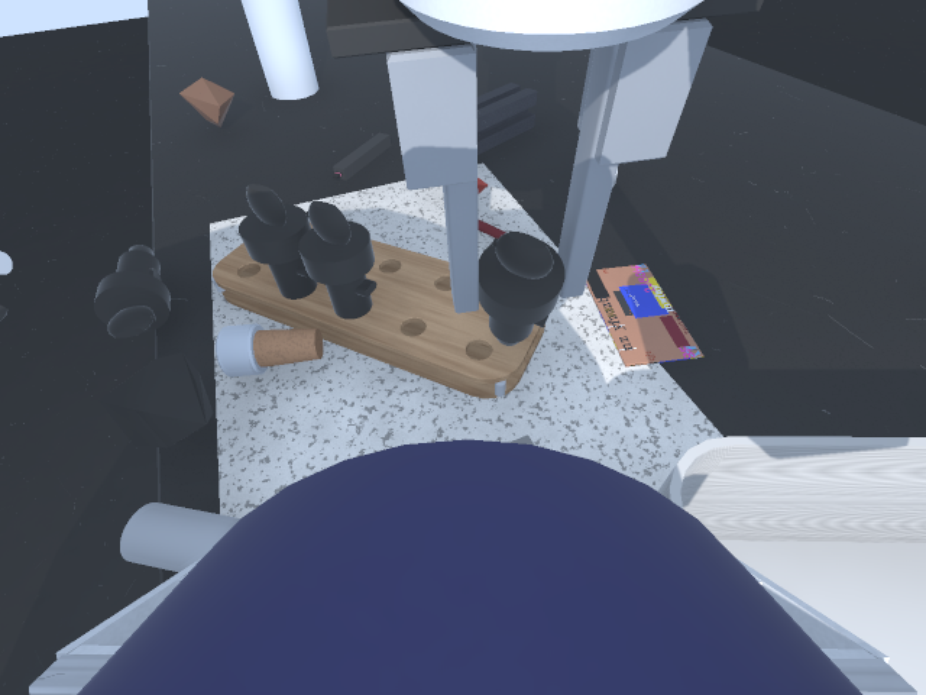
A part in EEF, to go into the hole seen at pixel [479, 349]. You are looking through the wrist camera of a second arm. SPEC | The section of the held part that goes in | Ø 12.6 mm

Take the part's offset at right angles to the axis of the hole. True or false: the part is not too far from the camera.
False

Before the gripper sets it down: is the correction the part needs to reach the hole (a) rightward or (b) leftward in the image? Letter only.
b

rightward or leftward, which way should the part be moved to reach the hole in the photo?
leftward

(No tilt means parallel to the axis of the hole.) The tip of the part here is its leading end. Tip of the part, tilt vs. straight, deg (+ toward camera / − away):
-16°

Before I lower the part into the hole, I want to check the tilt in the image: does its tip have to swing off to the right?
Yes

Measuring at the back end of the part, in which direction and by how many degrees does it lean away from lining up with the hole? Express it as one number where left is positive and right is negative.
-2°

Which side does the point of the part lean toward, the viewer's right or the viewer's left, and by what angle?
The viewer's left, 2°
